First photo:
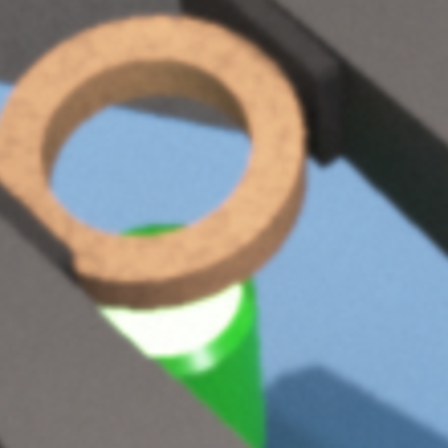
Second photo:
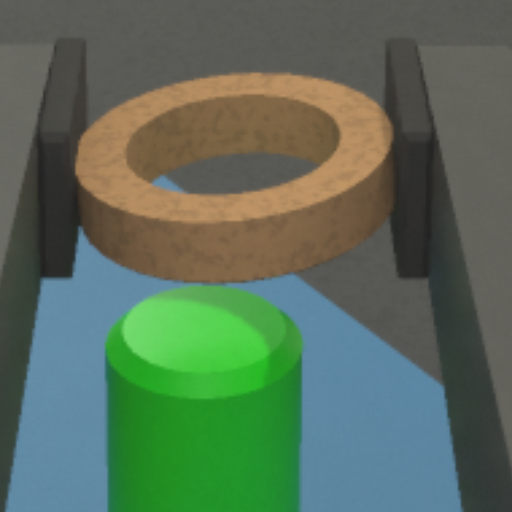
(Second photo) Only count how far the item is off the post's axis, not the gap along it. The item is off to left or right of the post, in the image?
Right

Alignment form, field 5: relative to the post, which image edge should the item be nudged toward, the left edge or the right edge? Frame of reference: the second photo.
Left edge

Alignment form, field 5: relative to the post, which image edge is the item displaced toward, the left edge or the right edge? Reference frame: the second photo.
Right edge

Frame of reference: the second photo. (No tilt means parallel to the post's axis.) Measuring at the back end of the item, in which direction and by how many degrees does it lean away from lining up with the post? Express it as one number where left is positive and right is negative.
+5°

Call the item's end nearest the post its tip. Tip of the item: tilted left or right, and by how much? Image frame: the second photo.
Right by 5°

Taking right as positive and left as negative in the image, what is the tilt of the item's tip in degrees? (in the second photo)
5°

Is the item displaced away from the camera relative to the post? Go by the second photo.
Yes

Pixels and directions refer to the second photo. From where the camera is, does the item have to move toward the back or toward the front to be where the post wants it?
front

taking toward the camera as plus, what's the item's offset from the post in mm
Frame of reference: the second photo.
-2.9 mm
